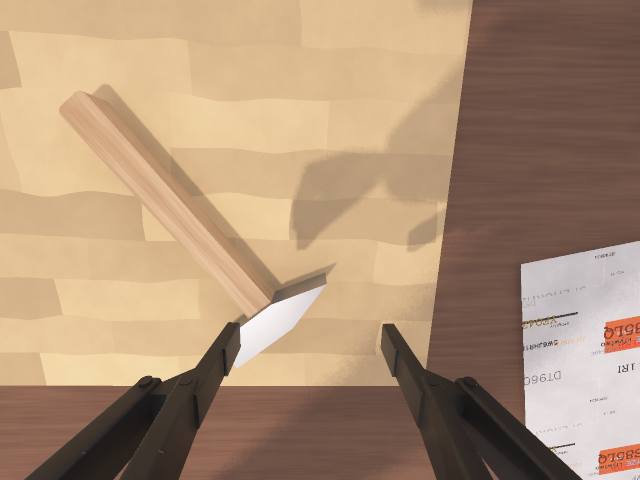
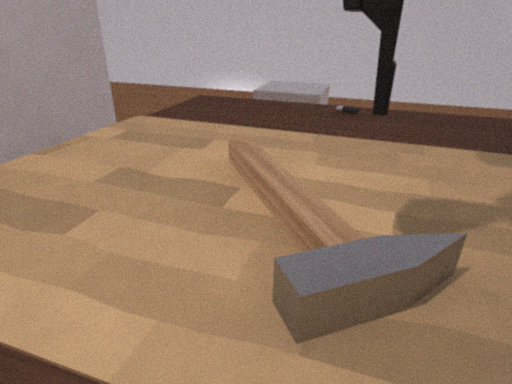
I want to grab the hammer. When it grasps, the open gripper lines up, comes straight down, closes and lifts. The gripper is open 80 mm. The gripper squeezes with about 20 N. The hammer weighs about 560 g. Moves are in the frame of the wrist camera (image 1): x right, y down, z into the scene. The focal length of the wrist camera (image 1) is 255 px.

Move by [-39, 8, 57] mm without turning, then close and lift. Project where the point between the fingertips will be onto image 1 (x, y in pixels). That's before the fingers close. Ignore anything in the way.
[265, 318]

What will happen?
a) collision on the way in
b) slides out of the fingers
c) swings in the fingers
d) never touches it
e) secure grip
d

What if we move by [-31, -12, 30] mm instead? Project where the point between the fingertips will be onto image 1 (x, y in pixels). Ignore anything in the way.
[267, 301]

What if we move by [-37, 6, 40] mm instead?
[261, 322]

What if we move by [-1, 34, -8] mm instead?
[308, 404]

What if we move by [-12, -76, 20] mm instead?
[293, 206]
